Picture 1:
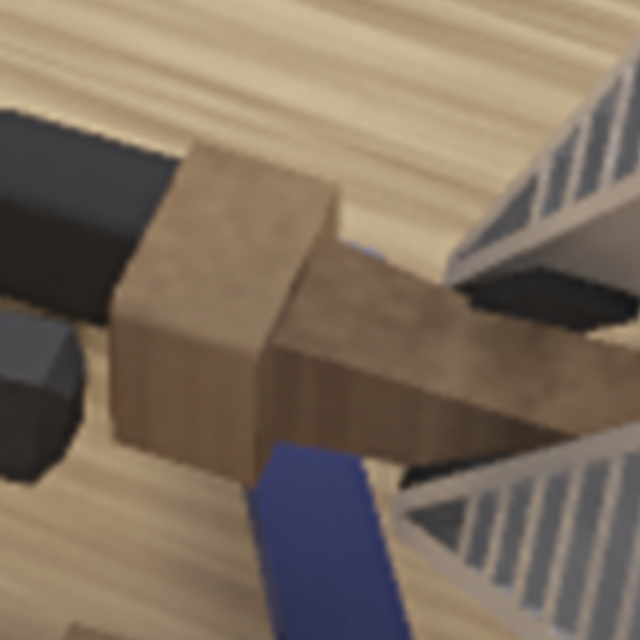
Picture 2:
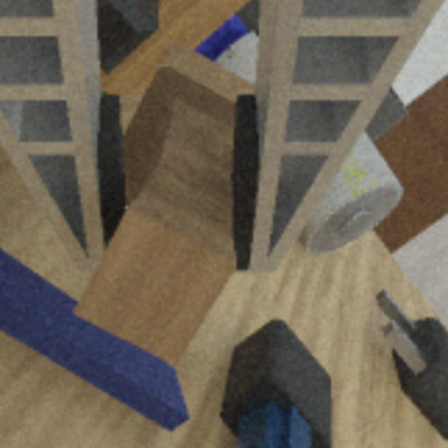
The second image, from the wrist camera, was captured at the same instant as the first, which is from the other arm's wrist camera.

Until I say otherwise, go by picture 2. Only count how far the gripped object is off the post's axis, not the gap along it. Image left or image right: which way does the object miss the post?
Image right
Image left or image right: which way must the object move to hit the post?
Image left
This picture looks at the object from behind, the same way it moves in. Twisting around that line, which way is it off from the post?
Counterclockwise.
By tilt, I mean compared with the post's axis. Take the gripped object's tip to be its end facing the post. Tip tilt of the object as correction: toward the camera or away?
As correction, the tip should be tilted 2° toward the camera.
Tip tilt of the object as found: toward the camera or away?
As found, the tip is tilted 2° away from the camera.
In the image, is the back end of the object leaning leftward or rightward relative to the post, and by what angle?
Leftward, 7°
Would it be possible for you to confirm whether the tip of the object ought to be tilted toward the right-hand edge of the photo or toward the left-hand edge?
It ought to be tilted toward the left-hand edge.
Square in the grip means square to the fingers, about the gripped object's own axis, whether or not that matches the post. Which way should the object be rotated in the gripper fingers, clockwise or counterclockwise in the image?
Counterclockwise
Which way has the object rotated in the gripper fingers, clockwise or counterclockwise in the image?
Clockwise
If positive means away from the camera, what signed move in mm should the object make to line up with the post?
-13.4 mm
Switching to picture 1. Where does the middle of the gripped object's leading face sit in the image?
(152, 292)
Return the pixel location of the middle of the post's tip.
(76, 410)
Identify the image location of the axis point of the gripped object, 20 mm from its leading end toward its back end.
(378, 362)
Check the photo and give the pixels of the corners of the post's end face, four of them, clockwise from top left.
(88, 363), (83, 422), (65, 458), (70, 398)
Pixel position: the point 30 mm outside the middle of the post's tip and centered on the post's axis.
(448, 487)
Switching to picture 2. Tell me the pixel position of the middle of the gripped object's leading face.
(202, 134)
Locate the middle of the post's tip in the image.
(108, 30)
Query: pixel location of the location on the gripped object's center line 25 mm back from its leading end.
(182, 195)
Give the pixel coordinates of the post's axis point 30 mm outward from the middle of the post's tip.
(94, 102)
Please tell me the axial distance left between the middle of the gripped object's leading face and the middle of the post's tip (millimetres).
1.4
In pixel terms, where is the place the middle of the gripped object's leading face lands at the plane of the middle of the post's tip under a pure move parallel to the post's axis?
(202, 130)
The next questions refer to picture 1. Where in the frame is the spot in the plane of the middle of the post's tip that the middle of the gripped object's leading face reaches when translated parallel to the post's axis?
(136, 288)
